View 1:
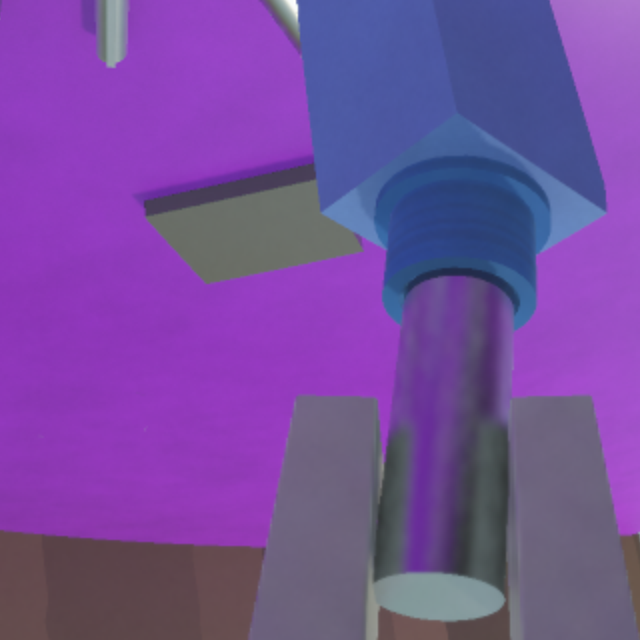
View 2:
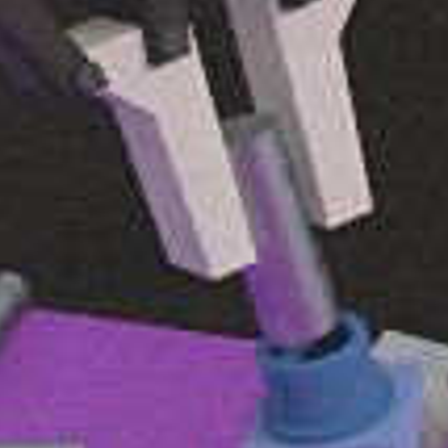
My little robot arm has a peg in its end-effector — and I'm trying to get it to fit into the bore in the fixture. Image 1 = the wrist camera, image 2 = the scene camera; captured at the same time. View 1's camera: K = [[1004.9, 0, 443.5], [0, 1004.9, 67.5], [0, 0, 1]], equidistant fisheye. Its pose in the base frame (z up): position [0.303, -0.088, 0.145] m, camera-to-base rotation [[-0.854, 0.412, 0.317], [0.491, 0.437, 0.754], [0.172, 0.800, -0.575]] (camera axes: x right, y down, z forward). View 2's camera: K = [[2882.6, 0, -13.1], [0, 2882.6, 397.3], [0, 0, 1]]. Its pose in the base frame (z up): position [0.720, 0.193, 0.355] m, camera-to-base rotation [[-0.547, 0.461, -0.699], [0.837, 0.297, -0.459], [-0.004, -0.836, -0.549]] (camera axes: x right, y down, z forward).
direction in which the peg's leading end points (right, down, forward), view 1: [0.07, -0.62, 0.78]
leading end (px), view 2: [303, 325]
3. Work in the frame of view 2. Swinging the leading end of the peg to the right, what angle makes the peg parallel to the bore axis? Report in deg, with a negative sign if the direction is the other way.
-3
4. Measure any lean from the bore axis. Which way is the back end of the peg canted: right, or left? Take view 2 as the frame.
It's canted left.
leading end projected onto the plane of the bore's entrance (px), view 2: [306, 337]
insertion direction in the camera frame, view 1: [0.04, -0.68, 0.73]
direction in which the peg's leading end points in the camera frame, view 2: [0.33, 0.86, 0.40]
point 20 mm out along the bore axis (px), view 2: [282, 235]
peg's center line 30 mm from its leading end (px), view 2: [249, 165]
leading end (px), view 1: [458, 311]
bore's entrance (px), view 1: [459, 302]
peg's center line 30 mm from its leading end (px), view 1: [441, 540]
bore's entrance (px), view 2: [310, 339]
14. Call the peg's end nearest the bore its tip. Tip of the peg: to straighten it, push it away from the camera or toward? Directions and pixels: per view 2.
Away
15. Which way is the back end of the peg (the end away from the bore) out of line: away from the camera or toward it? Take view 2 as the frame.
Away from the camera
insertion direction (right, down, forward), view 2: [0.28, 0.84, 0.46]
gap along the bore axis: 2.2 mm
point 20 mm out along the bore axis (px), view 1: [452, 451]
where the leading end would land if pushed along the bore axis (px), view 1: [459, 295]
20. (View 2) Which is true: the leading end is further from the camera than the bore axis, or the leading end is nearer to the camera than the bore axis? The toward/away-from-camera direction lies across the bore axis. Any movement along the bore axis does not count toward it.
further
